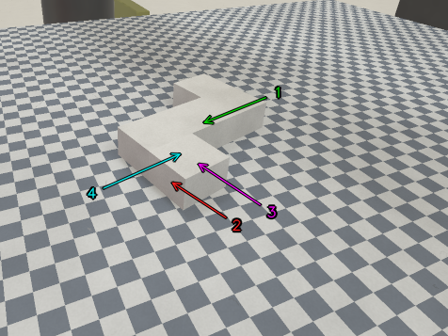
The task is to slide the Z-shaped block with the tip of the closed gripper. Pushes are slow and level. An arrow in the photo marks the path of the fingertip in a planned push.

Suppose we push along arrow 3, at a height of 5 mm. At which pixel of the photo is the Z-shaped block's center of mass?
(195, 127)

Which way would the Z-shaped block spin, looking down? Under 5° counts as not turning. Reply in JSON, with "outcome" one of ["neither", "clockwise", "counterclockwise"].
{"outcome": "clockwise"}
